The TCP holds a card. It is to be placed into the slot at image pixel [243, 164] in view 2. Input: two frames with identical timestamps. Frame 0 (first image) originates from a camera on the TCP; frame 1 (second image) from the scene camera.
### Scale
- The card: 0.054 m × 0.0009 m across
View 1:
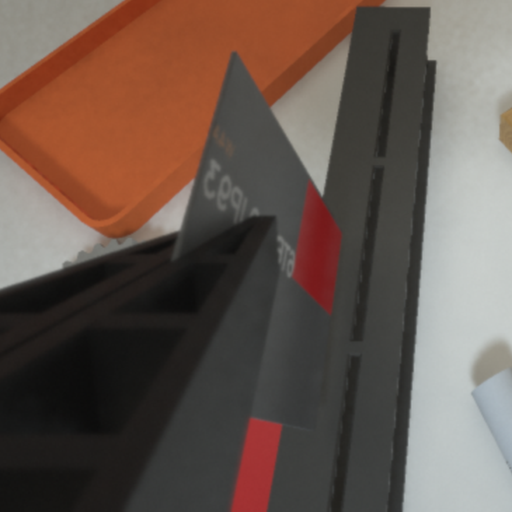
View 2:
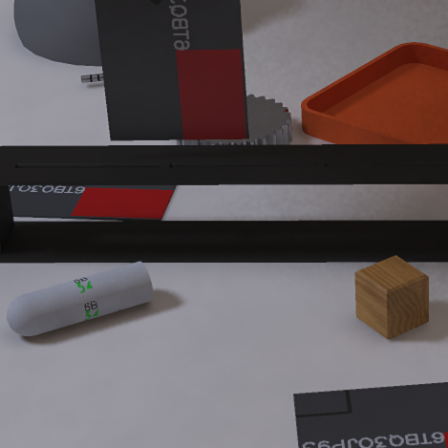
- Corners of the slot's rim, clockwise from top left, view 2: x=171, y=163, x=315, y=163, x=314, y=166, x=170, y=166

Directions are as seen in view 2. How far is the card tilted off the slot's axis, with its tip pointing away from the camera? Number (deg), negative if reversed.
0
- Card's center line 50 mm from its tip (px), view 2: x=169, y=19
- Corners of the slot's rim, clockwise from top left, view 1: x=374, y=166, x=382, y=167, x=361, y=338, x=352, y=338
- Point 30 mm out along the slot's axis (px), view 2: x=238, y=94
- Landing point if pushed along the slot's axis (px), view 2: x=181, y=157

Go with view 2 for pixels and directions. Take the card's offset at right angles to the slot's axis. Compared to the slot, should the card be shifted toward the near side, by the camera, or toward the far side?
Toward the near side, 11 mm.

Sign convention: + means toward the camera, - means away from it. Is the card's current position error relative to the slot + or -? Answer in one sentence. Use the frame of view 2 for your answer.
The error is -.
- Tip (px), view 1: x=328, y=321
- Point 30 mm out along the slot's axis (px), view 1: x=348, y=208

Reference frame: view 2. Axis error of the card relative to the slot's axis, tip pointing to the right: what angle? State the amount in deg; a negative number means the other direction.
0
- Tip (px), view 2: x=179, y=139
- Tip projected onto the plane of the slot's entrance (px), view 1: x=334, y=327
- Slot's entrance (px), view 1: x=368, y=245
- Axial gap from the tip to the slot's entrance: 8 mm
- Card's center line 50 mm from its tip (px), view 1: x=271, y=267

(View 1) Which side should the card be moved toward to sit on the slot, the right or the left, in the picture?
right
